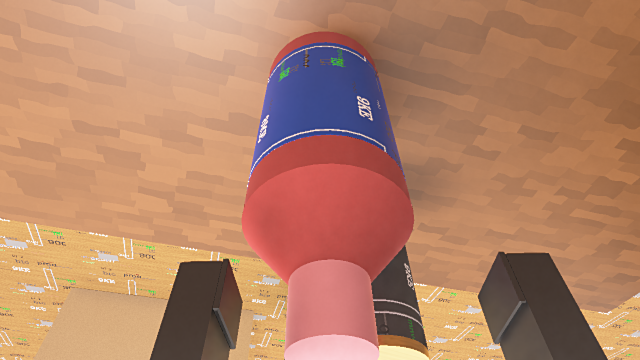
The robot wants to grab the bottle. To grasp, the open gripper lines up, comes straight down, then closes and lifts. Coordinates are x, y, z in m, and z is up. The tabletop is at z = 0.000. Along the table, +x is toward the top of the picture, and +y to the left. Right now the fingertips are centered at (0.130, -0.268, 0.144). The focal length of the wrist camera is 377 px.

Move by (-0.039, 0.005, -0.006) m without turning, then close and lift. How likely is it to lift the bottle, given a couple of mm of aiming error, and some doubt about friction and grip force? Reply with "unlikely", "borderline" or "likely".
unlikely
